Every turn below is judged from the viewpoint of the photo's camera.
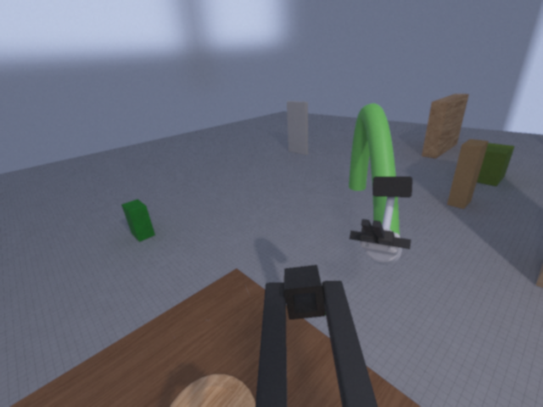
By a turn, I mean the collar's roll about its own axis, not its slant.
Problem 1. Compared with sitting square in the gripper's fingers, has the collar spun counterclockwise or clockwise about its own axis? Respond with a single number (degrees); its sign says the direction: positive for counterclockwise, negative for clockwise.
5
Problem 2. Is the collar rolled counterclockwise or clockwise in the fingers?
Counterclockwise
